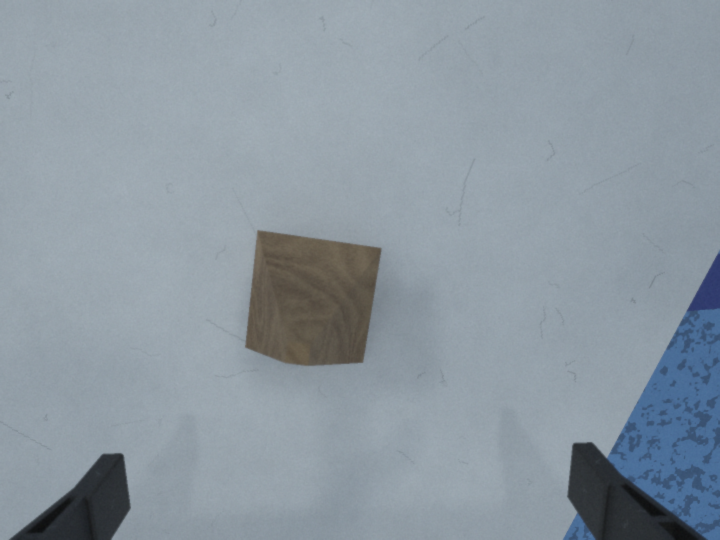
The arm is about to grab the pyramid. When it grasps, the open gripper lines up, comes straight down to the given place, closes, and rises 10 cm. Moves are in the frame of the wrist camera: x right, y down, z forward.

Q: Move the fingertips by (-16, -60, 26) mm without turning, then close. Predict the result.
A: The fingers miss it, and close on air.

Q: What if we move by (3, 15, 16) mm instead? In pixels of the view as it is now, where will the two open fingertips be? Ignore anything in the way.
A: (167, 507) and (555, 497)

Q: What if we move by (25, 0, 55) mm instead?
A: (271, 413) and (570, 407)

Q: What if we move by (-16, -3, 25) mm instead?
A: (117, 432) and (481, 424)
